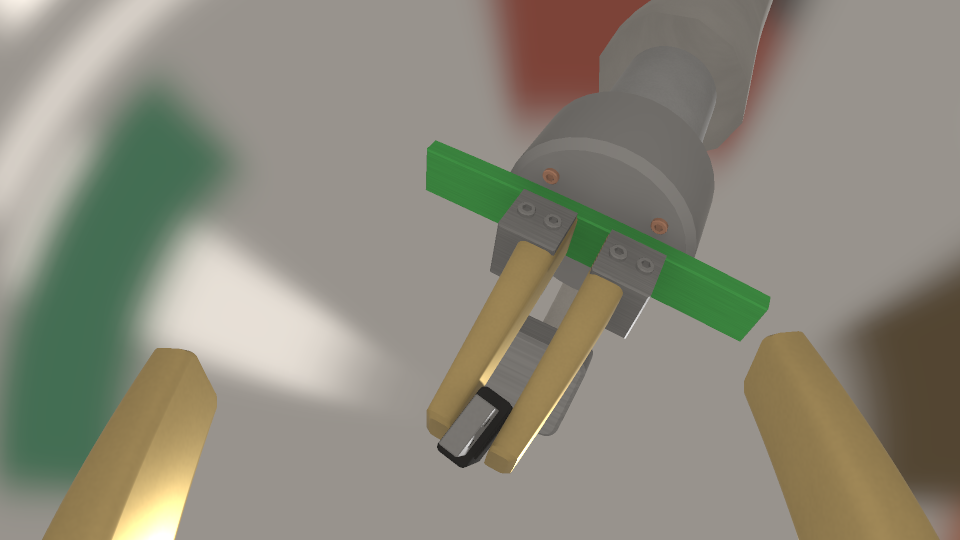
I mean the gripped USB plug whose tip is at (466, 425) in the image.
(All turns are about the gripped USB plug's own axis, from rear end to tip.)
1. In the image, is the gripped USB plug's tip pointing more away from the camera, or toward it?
Toward
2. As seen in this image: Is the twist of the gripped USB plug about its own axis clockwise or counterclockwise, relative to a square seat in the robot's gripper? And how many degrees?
Clockwise, 8°
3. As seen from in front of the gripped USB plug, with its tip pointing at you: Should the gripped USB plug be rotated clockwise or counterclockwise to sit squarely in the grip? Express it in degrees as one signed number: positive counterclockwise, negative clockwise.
8
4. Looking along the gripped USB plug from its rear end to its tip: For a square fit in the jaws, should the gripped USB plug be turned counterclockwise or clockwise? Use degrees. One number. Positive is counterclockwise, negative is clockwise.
-8
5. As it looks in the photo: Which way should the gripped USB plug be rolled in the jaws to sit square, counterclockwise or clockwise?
Counterclockwise
